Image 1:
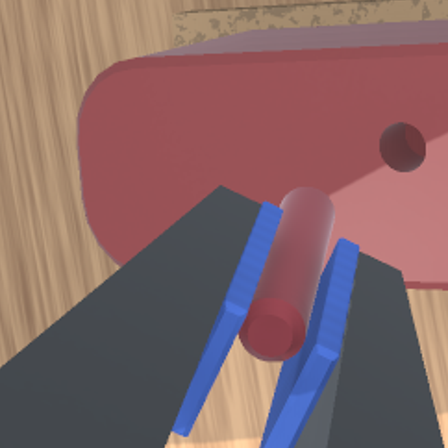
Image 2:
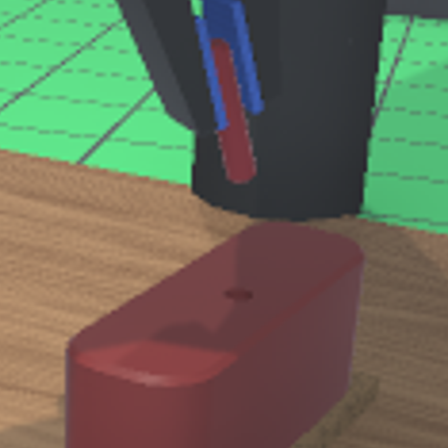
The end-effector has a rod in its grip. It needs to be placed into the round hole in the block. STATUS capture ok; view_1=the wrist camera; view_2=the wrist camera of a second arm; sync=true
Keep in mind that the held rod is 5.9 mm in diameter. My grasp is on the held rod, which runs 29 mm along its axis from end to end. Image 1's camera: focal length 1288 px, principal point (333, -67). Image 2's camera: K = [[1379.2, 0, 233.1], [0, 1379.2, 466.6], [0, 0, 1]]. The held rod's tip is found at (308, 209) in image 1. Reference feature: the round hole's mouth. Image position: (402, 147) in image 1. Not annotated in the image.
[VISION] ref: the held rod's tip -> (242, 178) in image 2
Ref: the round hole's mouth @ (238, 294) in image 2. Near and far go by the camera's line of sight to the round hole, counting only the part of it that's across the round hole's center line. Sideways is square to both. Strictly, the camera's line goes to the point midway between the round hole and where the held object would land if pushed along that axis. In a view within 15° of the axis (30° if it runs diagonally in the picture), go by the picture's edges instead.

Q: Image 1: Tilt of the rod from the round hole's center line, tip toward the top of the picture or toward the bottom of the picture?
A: up
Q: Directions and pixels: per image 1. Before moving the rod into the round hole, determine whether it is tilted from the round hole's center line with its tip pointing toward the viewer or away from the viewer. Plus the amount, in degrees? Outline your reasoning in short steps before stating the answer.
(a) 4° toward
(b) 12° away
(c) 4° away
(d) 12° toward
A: Tip at (308, 209)
20 mm back along its center line: (283, 291)
If it were straight, that would be at (217, 260)
The difference has a component of 37.9 px toward the viewer
At about 9.3 px/mm, that's 37.9 / 9.3 = 4.1 mm
Its tail end leans asin(4.1 / 20) = 12° that way, so its tip points away from the viewer
Answer: b
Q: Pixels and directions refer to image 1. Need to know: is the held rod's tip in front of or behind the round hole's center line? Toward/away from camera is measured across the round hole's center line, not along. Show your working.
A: Image 1: tip at (308, 209), round hole at (402, 147)
Image 2: tip at (242, 178), round hole at (238, 294)
Let g be the gap along the axis, d the offset away from image 1's camera, and s the offset downward in image 1
s ≈ 1.0 mm
In image 1 it looks 12.0 mm out along the axis: 0.4 g + 0.91 d - 0.01 s = 12.0
In image 2 it looks 23.0 mm out along the axis: 0.93 g + 0.37 d - 0.01 s = 23.0
Solving: g = 23.6 mm, d = 2.8 mm
Answer: behind
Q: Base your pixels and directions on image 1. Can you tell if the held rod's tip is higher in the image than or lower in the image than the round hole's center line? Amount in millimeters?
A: lower, 1.0 mm
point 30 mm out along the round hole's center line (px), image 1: (298, 204)
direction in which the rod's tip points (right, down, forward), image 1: [0.10, -0.16, 0.98]
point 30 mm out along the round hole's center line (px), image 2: (250, 151)
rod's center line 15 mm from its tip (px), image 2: (227, 110)
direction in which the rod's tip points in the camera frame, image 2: [0.20, 0.74, 0.64]
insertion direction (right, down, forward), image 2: [-0.07, 0.87, 0.49]
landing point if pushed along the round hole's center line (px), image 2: (234, 289)
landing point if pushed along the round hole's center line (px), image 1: (389, 163)
